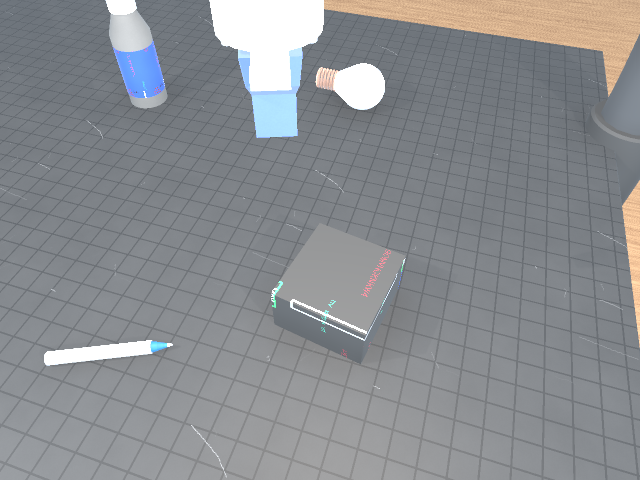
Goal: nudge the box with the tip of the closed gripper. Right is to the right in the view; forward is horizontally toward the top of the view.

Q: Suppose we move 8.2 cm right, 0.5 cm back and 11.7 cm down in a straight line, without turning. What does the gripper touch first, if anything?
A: Nothing
